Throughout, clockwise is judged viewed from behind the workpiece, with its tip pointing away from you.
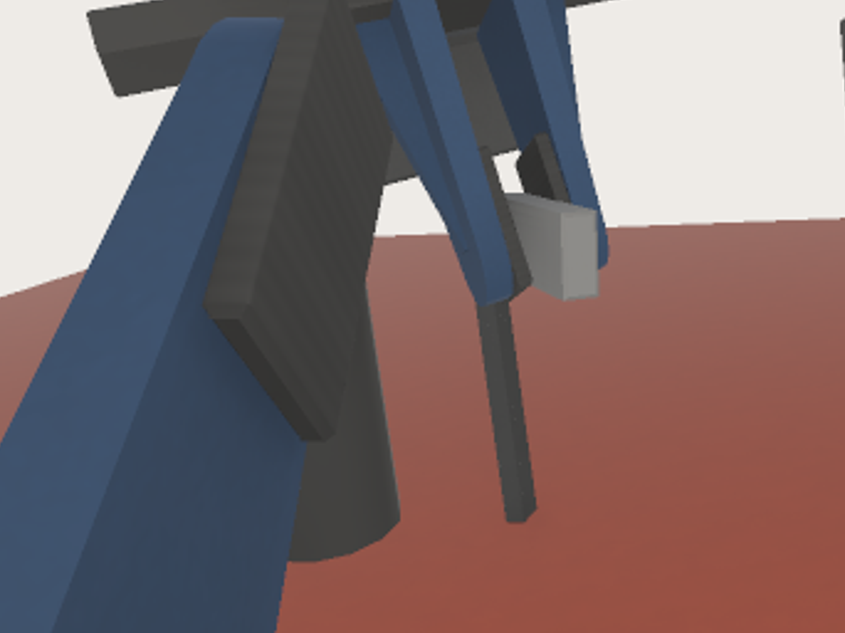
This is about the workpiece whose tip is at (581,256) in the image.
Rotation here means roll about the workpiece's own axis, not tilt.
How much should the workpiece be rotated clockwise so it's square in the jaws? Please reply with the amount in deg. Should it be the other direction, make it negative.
+11
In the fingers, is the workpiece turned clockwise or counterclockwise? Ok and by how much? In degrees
11 degrees counterclockwise
